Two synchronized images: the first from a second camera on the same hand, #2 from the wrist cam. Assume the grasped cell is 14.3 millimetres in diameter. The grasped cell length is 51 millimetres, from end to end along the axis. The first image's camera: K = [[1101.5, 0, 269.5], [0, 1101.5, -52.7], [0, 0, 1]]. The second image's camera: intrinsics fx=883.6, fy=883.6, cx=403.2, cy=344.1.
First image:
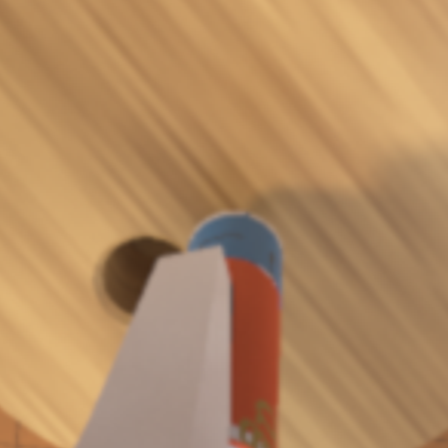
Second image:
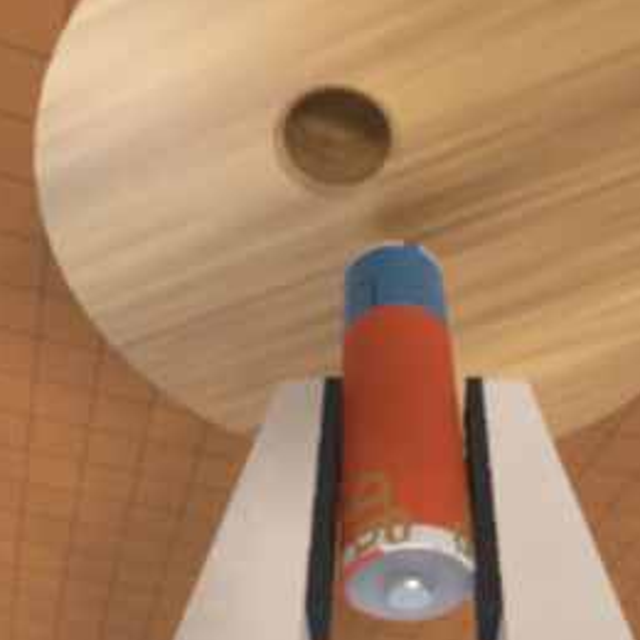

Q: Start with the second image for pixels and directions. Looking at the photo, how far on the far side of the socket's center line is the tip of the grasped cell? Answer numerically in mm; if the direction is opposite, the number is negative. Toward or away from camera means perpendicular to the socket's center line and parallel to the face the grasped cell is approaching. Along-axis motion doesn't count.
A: 16.1

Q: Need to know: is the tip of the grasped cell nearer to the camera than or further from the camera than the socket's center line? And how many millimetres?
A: further, 16.1 mm

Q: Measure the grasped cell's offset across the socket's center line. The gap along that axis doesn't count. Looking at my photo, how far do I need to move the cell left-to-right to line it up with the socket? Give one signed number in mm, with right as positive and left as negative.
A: -8.9 mm

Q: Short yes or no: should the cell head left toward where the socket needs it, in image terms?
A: Yes

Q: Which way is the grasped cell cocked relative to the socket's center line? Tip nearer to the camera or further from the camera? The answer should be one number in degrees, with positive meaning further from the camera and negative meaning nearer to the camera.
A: 0

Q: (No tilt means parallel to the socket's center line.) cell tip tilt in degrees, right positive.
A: -2

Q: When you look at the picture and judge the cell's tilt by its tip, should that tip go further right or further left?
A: The tip should go further right.
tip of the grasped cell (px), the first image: [235, 253]
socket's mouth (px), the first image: [147, 282]
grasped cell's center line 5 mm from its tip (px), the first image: [233, 270]
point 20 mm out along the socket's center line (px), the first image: [129, 362]
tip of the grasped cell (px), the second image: [393, 279]
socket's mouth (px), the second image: [337, 143]
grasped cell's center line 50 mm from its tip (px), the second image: [409, 586]
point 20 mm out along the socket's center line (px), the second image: [328, 227]
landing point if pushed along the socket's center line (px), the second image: [393, 242]
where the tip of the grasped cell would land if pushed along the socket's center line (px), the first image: [238, 222]
